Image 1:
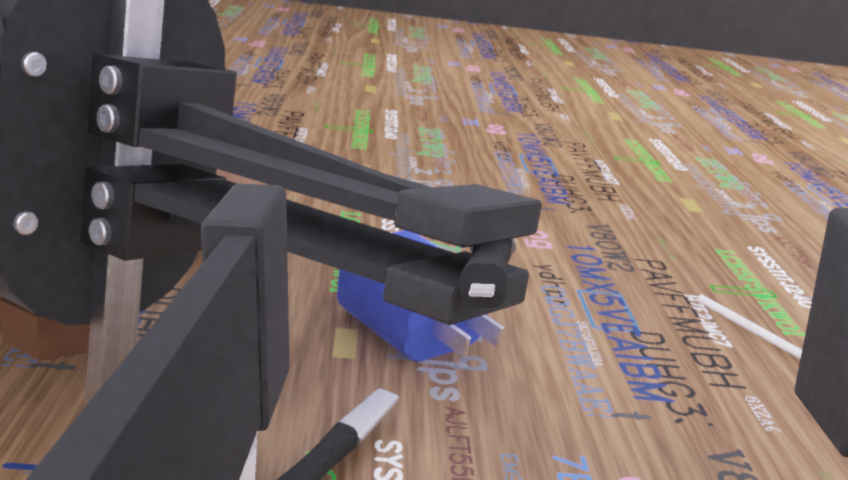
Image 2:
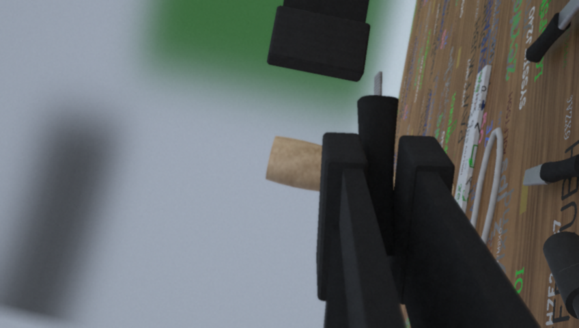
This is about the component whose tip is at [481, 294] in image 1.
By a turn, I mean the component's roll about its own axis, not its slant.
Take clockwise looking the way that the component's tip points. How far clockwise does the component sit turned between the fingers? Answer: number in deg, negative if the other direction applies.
9

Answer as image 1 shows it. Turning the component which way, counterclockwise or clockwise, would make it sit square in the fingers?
Clockwise
